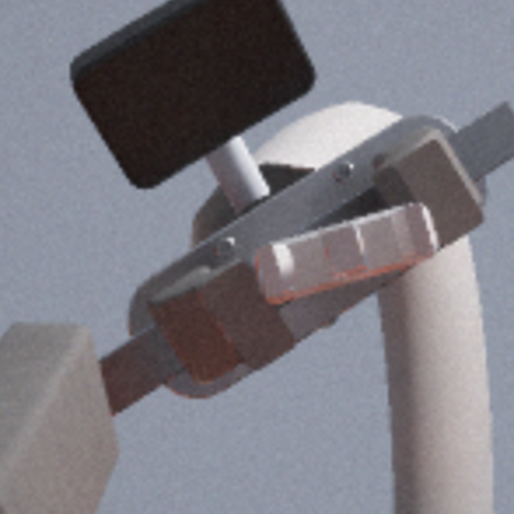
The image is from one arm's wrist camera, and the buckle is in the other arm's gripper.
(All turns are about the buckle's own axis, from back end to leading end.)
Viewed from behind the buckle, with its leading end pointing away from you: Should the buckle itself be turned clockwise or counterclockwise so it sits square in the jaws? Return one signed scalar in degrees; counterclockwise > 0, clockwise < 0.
-17

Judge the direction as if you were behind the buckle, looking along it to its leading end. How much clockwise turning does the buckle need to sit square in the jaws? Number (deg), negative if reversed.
17

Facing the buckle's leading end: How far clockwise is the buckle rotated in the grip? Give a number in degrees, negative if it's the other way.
17
